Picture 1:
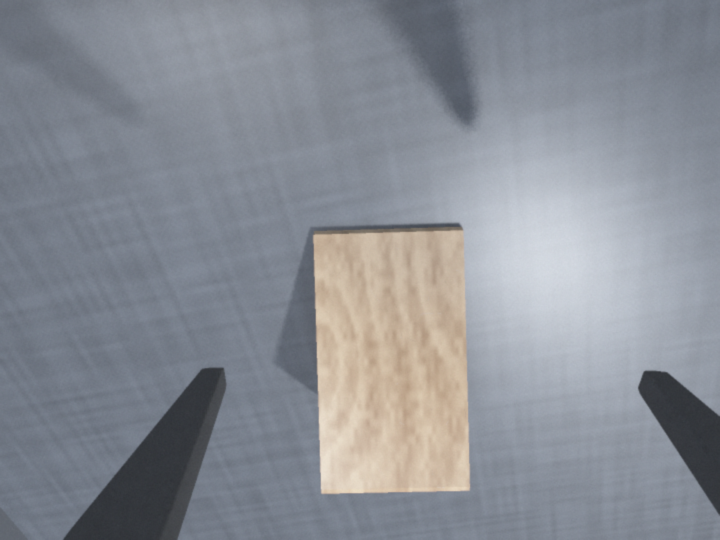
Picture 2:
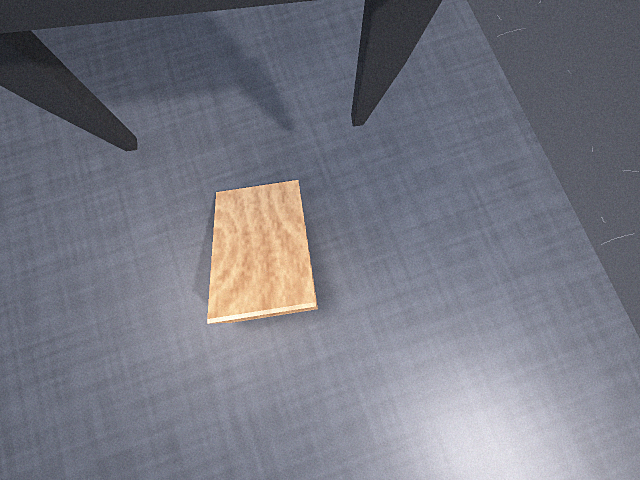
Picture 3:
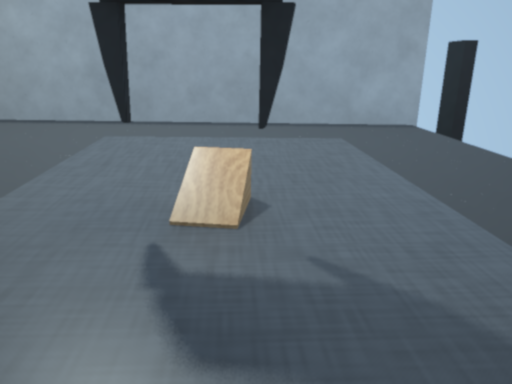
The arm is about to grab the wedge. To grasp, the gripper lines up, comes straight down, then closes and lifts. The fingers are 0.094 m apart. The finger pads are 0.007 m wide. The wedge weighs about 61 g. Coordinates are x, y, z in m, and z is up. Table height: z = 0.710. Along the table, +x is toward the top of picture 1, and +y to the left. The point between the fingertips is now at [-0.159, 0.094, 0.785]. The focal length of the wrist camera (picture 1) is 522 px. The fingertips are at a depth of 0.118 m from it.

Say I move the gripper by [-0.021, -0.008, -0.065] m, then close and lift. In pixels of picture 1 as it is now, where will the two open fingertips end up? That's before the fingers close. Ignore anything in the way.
[297, 301] and [561, 303]

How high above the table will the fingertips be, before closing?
0.010 m

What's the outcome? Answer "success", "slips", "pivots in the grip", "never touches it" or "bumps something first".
success

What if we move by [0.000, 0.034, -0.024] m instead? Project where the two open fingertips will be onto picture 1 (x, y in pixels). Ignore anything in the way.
[118, 316] and [471, 319]

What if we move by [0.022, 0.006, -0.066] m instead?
[243, 183] and [541, 185]

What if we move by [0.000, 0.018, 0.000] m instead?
[144, 376] and [559, 379]

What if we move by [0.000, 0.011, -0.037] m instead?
[215, 291] and [542, 294]
